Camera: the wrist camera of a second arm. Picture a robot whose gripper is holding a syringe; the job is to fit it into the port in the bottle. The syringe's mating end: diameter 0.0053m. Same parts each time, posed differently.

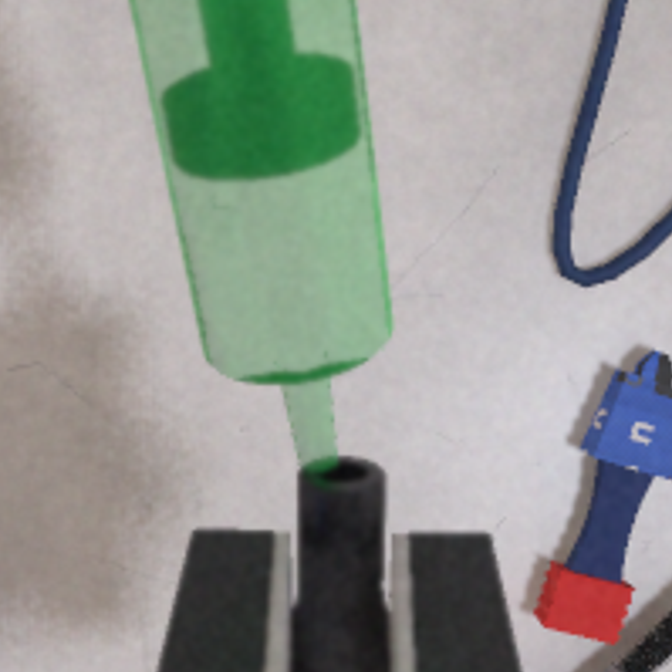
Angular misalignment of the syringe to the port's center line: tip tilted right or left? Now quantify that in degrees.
7 degrees right
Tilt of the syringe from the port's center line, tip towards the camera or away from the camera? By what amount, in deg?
14 degrees away
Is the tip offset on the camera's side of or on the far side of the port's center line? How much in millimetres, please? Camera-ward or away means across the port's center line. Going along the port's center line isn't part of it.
1.7 mm to the far side
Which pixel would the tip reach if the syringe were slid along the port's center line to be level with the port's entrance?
[318, 465]

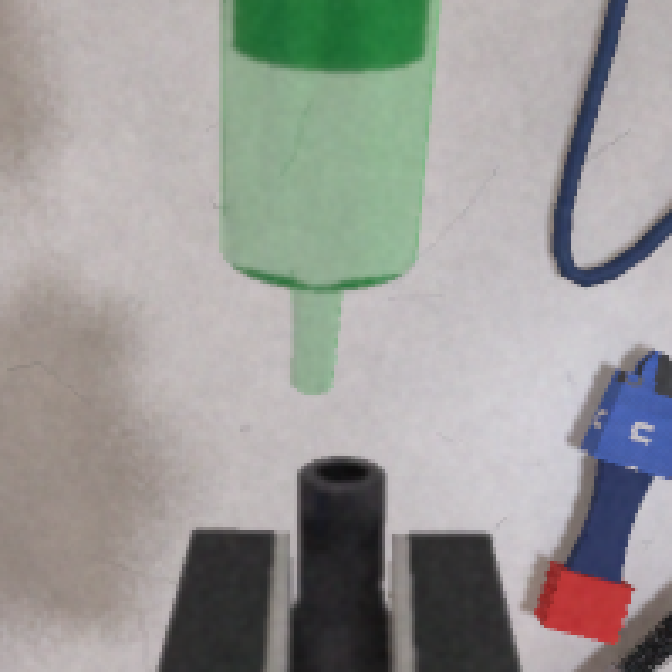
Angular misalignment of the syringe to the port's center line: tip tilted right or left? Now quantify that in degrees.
2 degrees left
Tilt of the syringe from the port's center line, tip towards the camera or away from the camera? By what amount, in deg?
13 degrees away
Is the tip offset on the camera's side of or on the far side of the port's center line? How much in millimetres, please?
1.5 mm to the far side
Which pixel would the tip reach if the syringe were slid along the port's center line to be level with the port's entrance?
[312, 466]

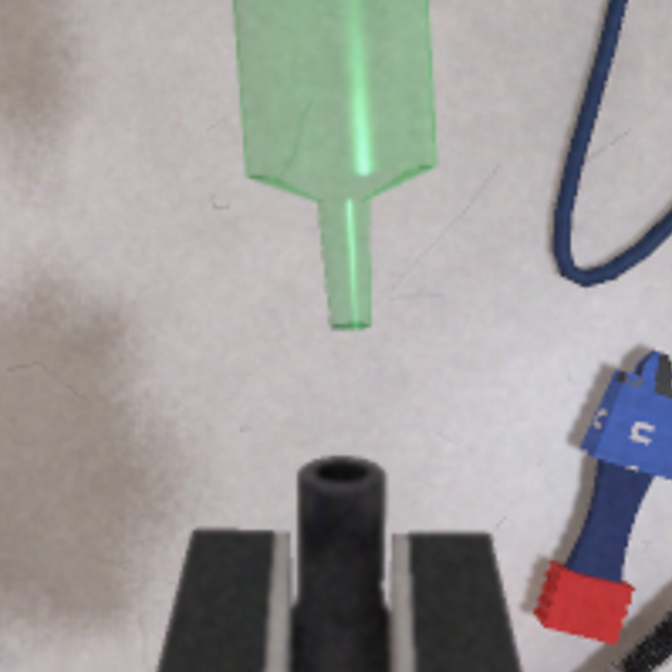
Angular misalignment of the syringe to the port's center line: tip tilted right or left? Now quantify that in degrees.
4 degrees right
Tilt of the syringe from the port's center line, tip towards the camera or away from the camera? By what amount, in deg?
7 degrees towards
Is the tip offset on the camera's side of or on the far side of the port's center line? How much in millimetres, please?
1.3 mm to the far side
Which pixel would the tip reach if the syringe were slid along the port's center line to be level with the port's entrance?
[349, 467]

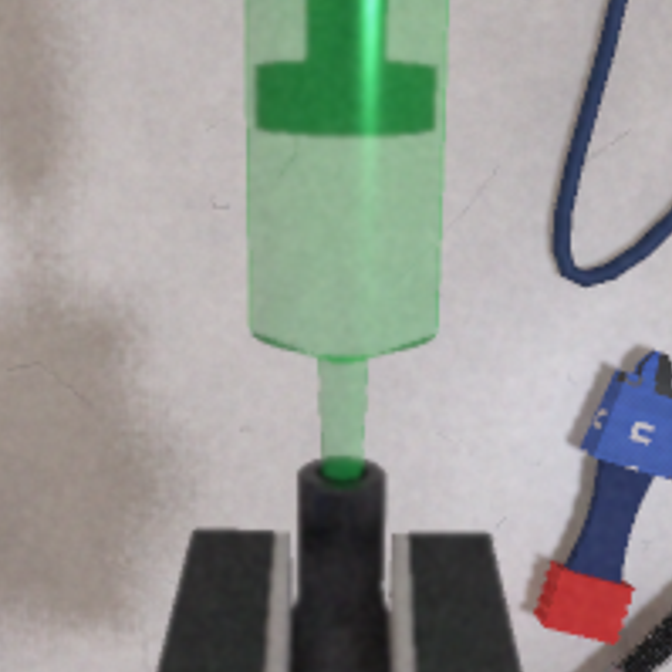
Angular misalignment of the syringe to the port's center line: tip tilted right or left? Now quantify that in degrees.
0 degrees
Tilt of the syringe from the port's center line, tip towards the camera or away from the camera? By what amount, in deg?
0 degrees
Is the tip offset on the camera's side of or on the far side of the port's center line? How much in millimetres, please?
0.0 mm
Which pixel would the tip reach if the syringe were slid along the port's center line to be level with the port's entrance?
[342, 472]

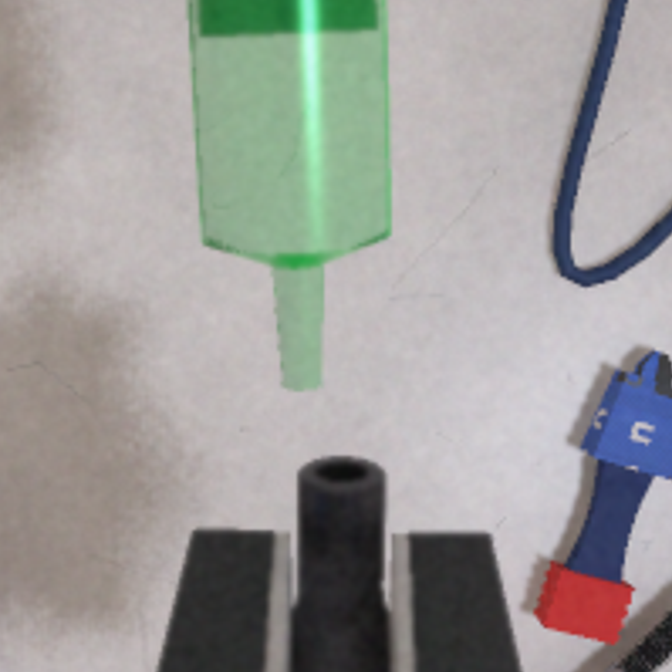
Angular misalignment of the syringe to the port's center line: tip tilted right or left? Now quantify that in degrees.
2 degrees right
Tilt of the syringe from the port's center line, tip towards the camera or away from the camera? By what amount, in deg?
2 degrees towards
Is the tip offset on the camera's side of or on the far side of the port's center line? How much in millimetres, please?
1.8 mm to the far side
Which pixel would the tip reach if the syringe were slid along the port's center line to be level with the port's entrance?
[303, 465]

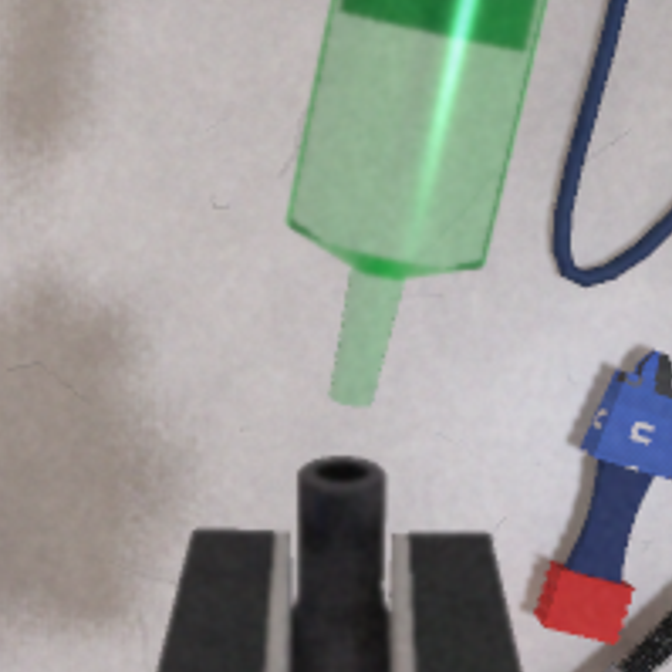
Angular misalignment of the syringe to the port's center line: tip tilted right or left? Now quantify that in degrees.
11 degrees left
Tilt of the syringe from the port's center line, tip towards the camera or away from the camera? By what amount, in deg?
4 degrees towards
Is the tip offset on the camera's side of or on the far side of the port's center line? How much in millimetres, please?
6.7 mm to the camera's side
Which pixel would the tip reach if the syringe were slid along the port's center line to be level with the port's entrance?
[349, 498]
